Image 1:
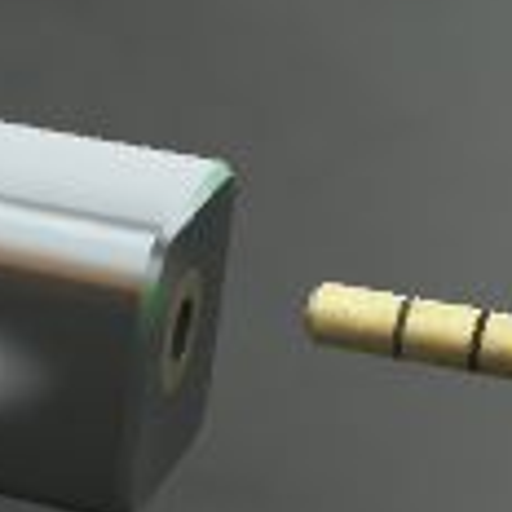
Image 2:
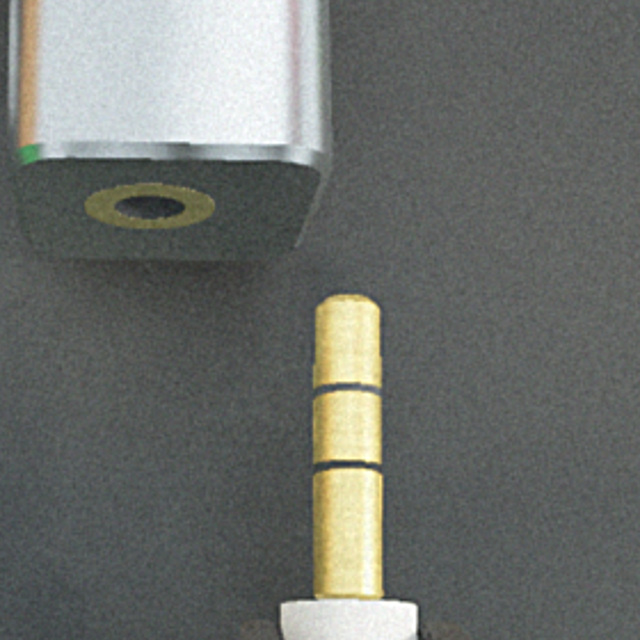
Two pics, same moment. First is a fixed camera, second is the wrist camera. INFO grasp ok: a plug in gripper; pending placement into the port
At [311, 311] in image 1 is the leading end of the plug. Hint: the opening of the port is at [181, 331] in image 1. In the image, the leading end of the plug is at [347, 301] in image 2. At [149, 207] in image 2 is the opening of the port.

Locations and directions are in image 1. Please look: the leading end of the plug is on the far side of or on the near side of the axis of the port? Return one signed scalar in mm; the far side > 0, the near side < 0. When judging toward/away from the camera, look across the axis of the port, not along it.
19.4

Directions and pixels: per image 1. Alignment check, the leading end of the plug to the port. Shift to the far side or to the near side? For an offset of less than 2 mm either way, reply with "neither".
near side

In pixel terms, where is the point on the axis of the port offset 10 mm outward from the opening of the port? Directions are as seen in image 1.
[282, 352]

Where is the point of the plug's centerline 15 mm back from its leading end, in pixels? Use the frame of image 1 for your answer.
[461, 338]

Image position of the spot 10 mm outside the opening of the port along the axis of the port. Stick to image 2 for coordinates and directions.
[149, 306]

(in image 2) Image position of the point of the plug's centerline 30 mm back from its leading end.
[348, 606]

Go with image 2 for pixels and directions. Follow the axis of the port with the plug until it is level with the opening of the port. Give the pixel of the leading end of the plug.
[345, 221]

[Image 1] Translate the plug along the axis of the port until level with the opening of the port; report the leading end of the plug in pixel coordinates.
[231, 295]
